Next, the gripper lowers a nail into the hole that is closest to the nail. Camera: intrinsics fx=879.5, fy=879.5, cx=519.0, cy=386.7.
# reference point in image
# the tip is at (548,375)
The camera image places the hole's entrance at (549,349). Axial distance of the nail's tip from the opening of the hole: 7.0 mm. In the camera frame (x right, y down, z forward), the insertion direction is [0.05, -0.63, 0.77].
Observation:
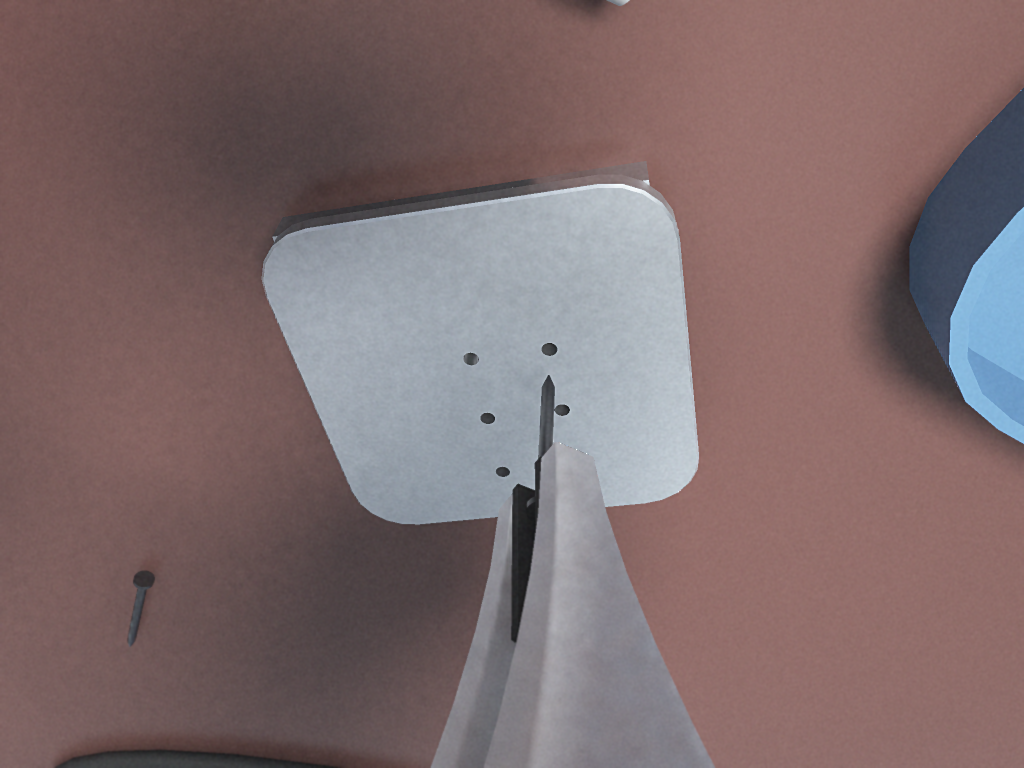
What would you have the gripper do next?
It's lined up and straight, so guide it straight in.
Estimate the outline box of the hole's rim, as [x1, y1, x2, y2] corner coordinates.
[541, 342, 557, 355]
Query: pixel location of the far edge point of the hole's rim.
(549,355)
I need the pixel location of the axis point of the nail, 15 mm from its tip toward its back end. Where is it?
(546,440)
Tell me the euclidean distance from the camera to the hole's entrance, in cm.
14.3 cm
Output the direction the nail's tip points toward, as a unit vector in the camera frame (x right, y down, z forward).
[0.05, -0.63, 0.77]
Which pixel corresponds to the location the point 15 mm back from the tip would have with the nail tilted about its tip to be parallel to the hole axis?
(546,440)
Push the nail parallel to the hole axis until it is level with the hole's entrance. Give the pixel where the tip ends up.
(549,348)
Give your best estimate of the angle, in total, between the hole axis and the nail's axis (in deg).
0°
